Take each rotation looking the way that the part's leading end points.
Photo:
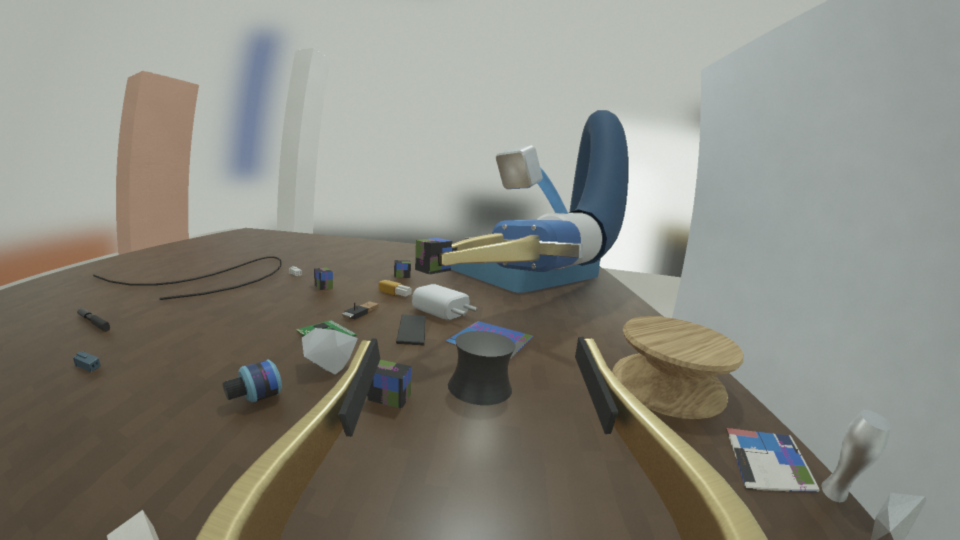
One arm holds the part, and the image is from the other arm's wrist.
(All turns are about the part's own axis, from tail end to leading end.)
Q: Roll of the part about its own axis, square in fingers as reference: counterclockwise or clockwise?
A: Counterclockwise
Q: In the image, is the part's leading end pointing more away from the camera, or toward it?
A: Toward
